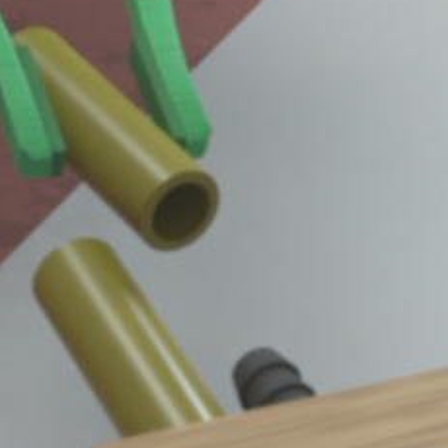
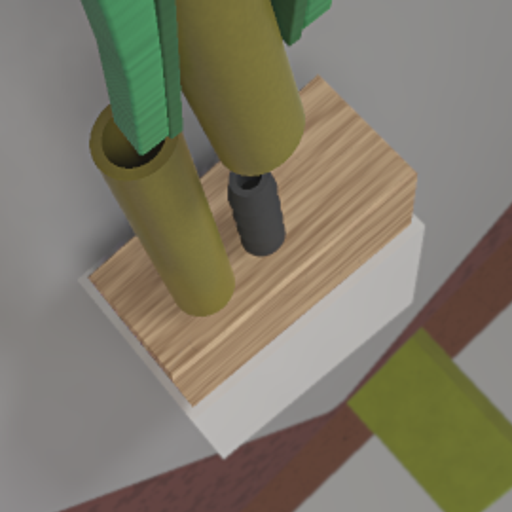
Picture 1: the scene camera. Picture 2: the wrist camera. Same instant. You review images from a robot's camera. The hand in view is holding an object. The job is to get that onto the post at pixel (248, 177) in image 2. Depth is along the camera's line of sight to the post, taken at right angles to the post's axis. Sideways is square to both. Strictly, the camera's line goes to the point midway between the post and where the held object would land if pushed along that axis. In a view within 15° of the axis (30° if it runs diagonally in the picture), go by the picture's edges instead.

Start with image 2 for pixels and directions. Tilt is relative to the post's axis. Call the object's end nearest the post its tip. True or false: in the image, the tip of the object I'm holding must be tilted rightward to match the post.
False
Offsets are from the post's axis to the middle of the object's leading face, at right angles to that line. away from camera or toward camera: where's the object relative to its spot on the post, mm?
toward camera, 11.6 mm
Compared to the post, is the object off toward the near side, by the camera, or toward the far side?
Toward the near side, 11.6 mm.
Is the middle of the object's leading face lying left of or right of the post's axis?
right
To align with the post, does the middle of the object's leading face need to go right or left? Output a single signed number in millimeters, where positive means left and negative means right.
3.7
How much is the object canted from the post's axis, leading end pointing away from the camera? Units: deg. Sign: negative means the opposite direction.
2
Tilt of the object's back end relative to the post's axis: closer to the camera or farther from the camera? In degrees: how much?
2° closer
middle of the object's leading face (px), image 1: [180, 212]
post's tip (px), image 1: [255, 368]
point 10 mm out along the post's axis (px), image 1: [229, 331]
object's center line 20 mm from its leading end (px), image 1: [120, 154]
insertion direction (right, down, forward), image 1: [0.38, 0.53, -0.76]
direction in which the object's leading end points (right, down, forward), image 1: [0.50, 0.47, -0.73]
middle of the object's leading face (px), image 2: [258, 130]
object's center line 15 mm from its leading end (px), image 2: [232, 68]
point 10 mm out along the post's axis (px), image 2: [240, 145]
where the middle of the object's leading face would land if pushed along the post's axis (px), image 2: [277, 222]
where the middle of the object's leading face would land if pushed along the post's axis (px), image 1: [252, 310]
